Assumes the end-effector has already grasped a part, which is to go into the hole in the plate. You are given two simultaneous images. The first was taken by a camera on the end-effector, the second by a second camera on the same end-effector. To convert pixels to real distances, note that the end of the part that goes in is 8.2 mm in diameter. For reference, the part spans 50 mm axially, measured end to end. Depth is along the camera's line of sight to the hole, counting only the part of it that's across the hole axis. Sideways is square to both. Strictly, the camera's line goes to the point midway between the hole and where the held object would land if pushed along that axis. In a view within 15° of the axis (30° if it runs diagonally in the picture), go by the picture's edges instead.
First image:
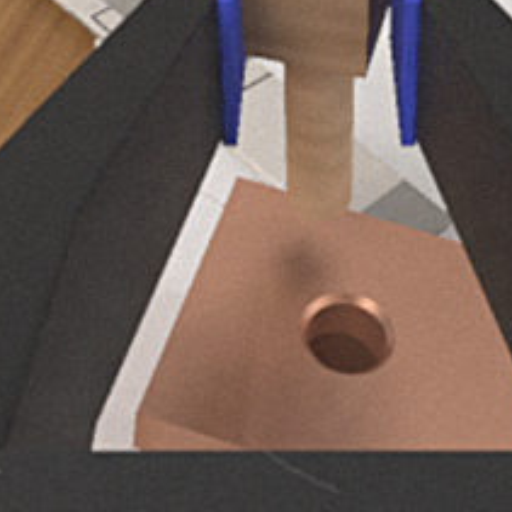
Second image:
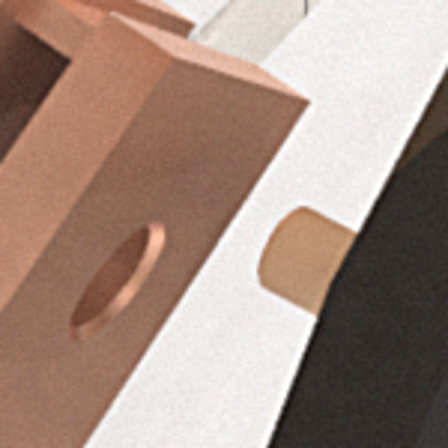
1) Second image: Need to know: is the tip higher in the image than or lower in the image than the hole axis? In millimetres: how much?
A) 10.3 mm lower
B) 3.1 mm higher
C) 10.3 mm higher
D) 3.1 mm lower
C
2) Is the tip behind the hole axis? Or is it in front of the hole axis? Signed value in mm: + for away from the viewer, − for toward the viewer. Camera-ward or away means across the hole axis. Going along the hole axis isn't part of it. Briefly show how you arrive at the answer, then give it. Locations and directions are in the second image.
The second image: tip at x=280, y=244, hole at x=117, y=281
The first image: tip at x=319, y=197, hole at x=347, y=333
Let g be the gap along the axis, d the offset away from the second image's camera, and s the offset downward in the second image
s ≈ -10.3 mm
In the second image it looks 9.9 mm out along the axis: 0.95 g + 0.32 d + 0.01 s = 9.9
In the first image it looks 14.7 mm out along the axis: 0.6 g + 0.78 d - 0.17 s = 14.7
Solving: g = 6.7 mm, d = 11.5 mm
=> 11.5
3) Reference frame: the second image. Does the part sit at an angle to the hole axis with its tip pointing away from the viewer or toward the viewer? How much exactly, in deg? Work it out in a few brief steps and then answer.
Tip at x=280, y=244
10 mm back along its center line: x=370, y=291
If it were straight, that would be at x=366, y=304
The difference has a component of 2.2 px toward the viewer
At about 2.23 px/mm, that's 2.2 / 2.23 = 1.0 mm
Its rear end leans asin(1.0 / 10) = 6° that way, so its tip points away from the viewer
=> 6 deg away
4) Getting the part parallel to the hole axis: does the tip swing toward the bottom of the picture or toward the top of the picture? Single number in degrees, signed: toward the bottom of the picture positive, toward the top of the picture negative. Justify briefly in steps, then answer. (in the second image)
Tip at x=280, y=244
10 mm back along its center line: x=370, y=291
If it were straight, that would be at x=366, y=304
The difference has a component of 12.7 px toward the top of the picture
At about 11.62 px/mm, that's 12.7 / 11.62 = 1.1 mm
Its rear end leans asin(1.1 / 10) = 6° that way, so its tip points toward the bottom of the picture
=> -6
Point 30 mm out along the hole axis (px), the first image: x=391, y=160
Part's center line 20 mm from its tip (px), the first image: x=319, y=86
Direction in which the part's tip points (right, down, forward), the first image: [0.00, 0.78, 0.63]
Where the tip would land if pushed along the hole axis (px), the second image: x=223, y=204
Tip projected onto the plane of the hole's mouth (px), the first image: x=311, y=232
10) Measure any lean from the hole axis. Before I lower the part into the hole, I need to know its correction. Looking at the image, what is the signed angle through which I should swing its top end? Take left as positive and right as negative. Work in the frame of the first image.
-7°
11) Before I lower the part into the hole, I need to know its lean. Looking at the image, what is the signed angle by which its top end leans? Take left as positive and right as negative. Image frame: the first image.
7°
